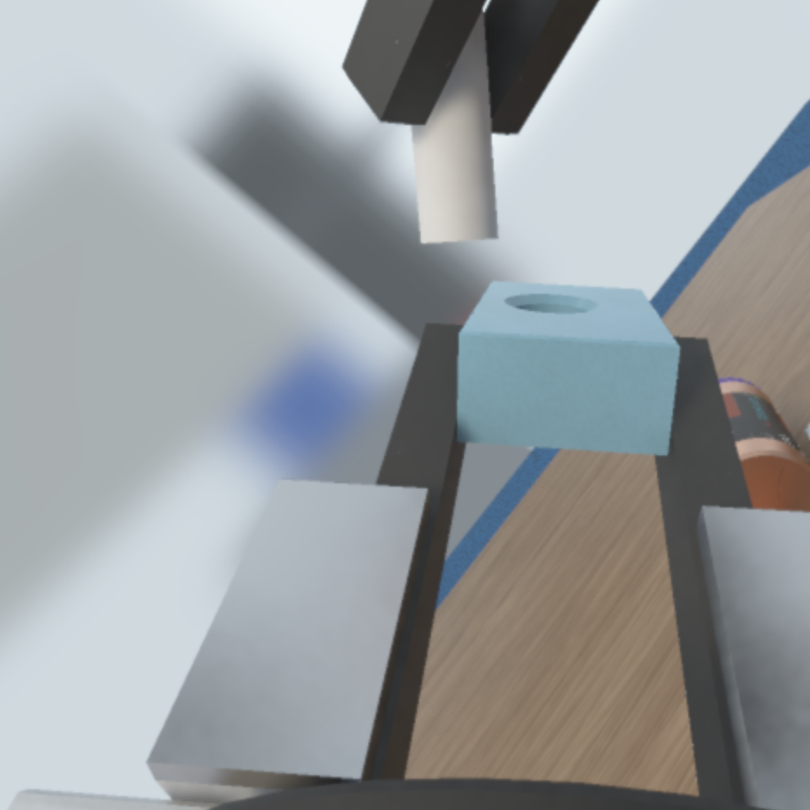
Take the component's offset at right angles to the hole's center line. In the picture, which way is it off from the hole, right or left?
left

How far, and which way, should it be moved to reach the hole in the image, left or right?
17 mm right

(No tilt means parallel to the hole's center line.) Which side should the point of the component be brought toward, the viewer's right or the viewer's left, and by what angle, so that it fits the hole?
The viewer's left, 6°

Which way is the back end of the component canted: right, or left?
It's canted left.

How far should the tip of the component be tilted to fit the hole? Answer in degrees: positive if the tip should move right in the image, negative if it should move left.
-6°

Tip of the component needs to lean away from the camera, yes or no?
Yes

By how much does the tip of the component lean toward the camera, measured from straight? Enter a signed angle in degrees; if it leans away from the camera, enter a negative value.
6°
